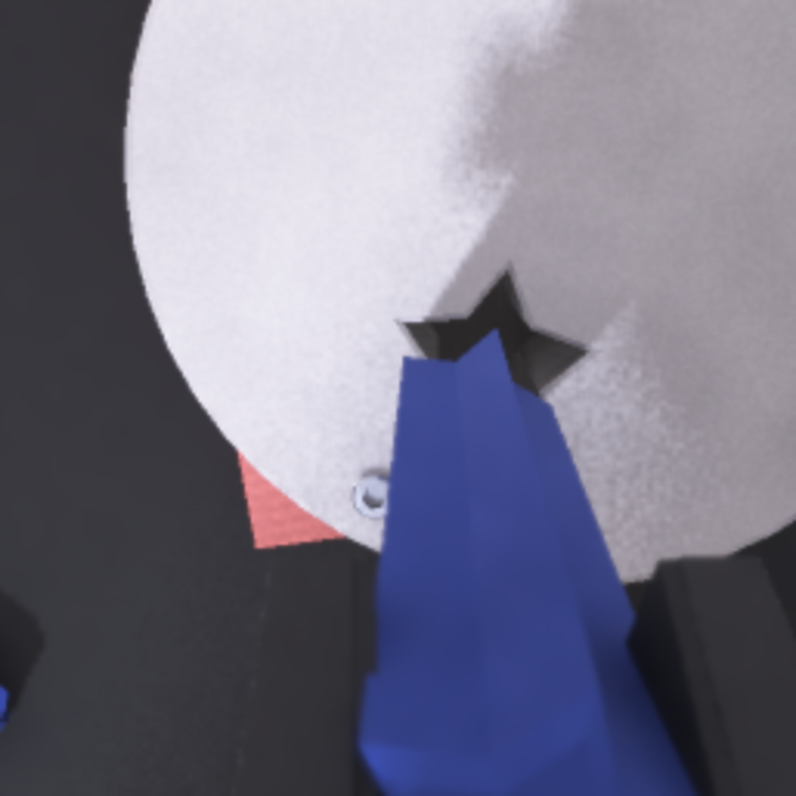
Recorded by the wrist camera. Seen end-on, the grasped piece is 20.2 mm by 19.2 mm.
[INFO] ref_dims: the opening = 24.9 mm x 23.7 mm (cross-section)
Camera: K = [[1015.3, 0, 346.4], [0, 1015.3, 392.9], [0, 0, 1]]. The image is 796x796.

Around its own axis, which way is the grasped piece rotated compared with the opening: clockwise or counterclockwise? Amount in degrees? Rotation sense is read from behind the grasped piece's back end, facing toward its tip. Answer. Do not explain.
10° clockwise
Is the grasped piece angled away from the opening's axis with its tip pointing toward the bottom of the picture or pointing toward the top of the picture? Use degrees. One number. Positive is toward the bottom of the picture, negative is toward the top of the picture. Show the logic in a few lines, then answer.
Tip at (468, 400)
50 mm back along its center line: (488, 568)
If it were straight, that would be at (482, 513)
The difference has a component of 55.7 px toward the bottom of the picture
At about 11.44 px/mm, that's 55.7 / 11.44 = 4.9 mm
Its back end leans asin(4.9 / 50) = 6° that way, so its tip points toward the top of the picture
So: -6
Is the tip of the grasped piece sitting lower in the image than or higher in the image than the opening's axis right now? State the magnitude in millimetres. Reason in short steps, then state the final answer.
Tip at (468, 400), opening at (490, 367)
Gap along the axis ≈ 2.2 mm
Pushed straight in, it lands at (468, 397)
Its miss has a component of 30.4 px toward the bottom of the picture
Scale that way ≈ 7.41 px/mm
Offset = 30.4 / 7.41 = 4.1 mm
So: 4.1 mm lower
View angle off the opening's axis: 9°
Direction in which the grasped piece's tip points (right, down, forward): [0.08, -0.27, 0.96]
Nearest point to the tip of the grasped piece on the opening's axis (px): (491, 370)
